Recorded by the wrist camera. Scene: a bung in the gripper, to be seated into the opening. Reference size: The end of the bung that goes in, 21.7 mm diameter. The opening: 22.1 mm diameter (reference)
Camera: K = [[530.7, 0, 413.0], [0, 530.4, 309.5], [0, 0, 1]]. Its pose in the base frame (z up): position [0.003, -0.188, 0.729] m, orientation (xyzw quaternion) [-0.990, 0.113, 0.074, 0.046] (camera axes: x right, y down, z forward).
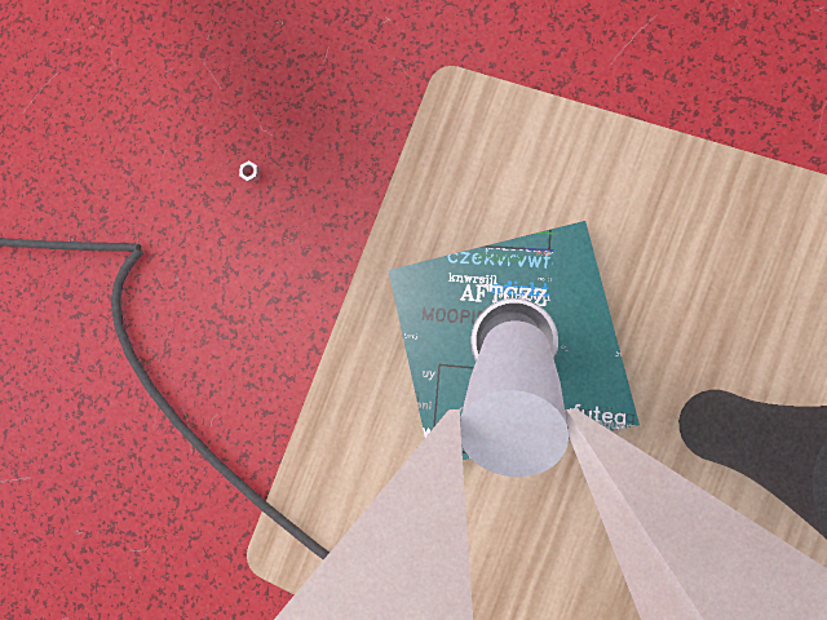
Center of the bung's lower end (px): (515, 350)
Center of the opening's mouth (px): (514, 340)
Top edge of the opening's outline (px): (513, 302)
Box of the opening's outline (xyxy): [476, 303, 553, 378]
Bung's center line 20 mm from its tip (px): (514, 392)
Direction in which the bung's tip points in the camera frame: [0.19, -0.43, 0.88]
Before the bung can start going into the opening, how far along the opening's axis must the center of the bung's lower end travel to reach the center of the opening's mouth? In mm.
Hard to tell from nearly end-on: about 5 to 21 mm. A look from the side would settle it.
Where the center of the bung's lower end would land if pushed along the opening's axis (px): (514, 350)
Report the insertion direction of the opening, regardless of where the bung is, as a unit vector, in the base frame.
[0.00, 0.00, -1.00]
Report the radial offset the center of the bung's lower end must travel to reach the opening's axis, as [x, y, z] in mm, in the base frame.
[0.5, 2.8, 0.0]
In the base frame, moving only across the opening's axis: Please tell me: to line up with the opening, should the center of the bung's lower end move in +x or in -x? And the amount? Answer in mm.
0.5 mm +x
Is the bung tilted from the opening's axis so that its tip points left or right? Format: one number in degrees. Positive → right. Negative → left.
3
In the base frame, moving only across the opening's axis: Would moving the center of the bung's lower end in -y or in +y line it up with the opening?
+y
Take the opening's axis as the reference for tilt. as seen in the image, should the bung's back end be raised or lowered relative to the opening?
it should be raised.
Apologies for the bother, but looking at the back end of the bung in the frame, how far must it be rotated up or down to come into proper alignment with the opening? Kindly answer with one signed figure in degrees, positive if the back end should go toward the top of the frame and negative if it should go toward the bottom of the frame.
+30°
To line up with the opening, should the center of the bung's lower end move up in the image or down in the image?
Up
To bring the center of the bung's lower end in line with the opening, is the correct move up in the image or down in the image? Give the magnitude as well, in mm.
2.8 mm up
